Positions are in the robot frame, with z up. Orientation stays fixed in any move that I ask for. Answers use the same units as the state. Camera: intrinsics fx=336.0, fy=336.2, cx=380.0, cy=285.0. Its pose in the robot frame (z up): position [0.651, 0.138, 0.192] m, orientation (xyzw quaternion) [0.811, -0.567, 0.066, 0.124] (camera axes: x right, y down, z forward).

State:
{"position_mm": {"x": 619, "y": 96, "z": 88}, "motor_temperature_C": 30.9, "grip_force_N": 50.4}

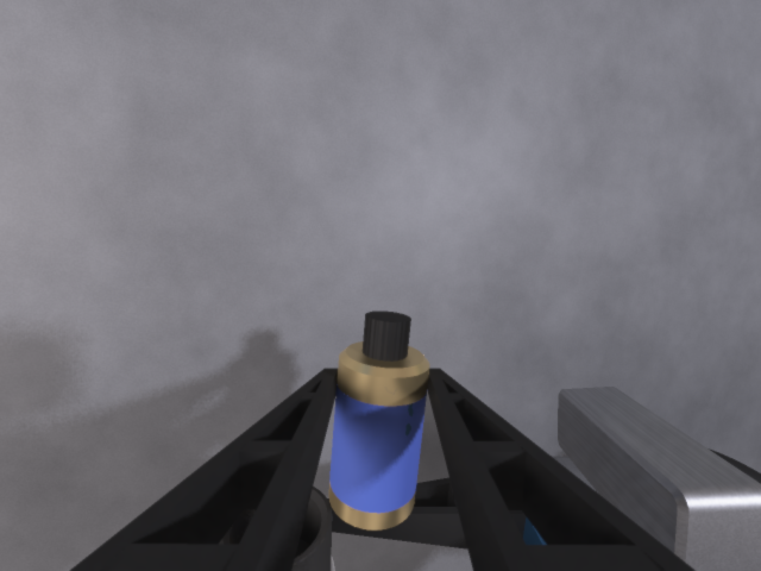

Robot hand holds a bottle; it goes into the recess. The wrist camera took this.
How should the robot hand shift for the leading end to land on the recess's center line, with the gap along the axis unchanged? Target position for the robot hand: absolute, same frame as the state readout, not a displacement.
{"x": 609, "y": 125, "z": 80}

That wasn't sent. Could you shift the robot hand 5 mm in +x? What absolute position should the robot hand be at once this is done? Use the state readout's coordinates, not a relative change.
{"x": 624, "y": 96, "z": 88}
